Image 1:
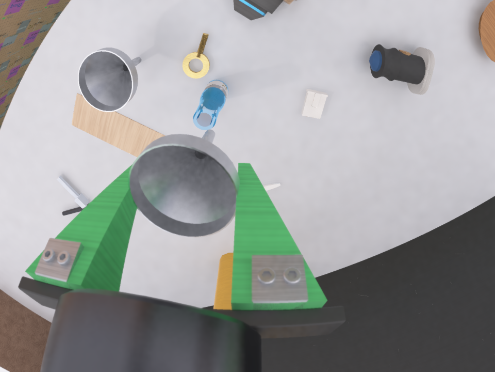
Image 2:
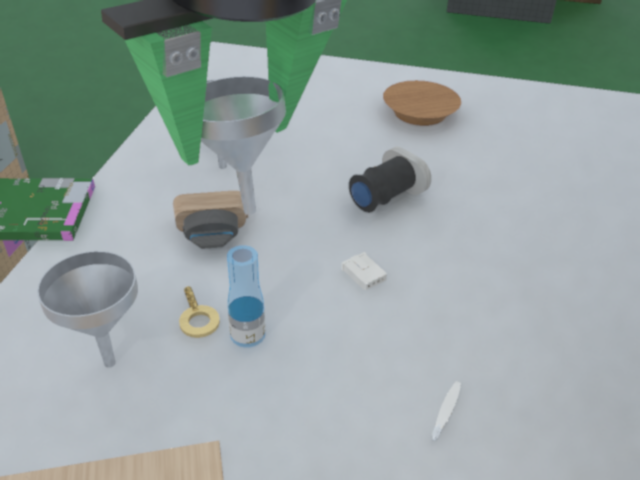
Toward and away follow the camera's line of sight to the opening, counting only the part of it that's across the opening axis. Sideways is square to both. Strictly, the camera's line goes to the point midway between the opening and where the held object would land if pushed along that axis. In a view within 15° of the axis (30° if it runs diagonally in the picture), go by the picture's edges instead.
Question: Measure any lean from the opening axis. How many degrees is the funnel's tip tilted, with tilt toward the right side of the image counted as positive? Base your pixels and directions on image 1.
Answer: 4°
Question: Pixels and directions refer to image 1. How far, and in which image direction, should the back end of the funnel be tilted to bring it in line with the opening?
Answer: 4° to the right
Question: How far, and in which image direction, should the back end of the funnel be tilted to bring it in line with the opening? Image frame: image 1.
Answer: 4° to the right
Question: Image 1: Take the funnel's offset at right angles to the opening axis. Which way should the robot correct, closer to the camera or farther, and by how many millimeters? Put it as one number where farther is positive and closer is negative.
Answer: +5.6 mm
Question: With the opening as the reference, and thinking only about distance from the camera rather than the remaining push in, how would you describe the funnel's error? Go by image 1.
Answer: Closer to the camera than the target
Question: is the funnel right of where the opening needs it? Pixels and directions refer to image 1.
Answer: yes
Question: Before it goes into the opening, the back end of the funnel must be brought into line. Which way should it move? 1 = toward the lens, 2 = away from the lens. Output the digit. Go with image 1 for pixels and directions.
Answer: 2
